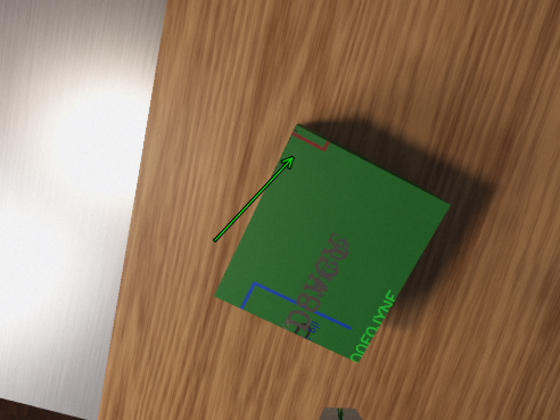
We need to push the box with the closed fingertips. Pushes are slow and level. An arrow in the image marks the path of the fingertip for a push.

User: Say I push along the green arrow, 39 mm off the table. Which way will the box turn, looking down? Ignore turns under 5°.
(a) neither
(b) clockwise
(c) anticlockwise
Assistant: b
